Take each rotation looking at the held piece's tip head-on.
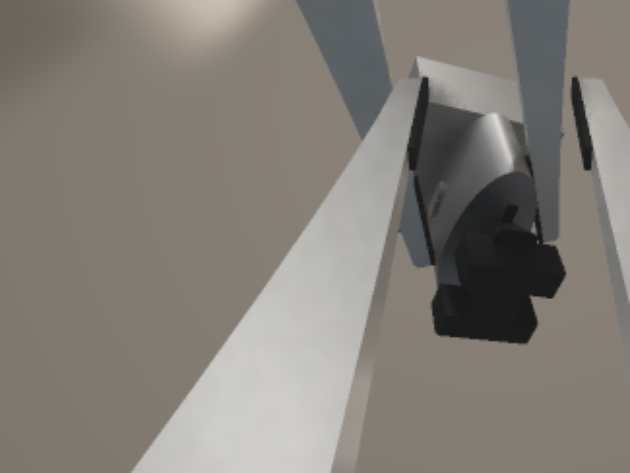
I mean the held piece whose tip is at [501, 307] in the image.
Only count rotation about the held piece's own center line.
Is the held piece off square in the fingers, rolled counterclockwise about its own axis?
no
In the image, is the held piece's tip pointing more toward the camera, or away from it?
toward
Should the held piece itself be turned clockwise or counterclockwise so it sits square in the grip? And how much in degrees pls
28° counterclockwise
